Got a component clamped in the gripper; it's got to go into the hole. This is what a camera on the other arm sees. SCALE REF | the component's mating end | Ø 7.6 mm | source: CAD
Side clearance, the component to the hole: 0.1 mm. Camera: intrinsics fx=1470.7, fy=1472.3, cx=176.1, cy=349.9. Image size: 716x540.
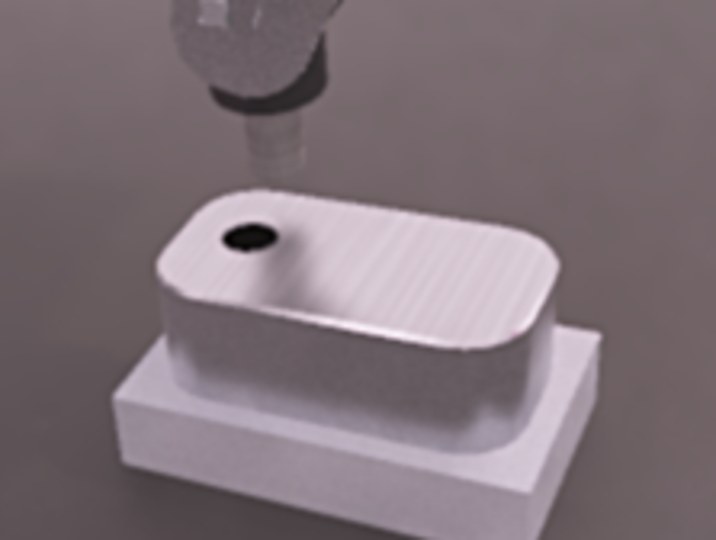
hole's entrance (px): (249, 237)
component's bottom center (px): (277, 168)
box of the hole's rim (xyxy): [220, 222, 279, 253]
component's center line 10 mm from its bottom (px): (271, 104)
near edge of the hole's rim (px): (250, 253)
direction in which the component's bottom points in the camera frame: [0.13, 0.75, 0.65]
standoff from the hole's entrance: 5.4 mm
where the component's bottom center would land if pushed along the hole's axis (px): (280, 203)
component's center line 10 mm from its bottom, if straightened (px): (272, 101)

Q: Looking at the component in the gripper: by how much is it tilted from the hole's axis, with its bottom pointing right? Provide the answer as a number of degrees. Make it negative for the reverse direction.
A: 2

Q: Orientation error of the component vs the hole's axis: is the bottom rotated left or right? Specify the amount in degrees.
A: right, 2°

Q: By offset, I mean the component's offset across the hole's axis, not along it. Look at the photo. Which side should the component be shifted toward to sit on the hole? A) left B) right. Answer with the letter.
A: A

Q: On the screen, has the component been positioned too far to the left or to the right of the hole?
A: It has been positioned too far to the right.

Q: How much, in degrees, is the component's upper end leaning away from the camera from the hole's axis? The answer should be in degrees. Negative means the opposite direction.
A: -5

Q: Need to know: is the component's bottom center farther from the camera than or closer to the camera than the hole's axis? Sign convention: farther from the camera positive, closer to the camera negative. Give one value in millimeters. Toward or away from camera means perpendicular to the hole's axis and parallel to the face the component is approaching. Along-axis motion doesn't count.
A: 8.2
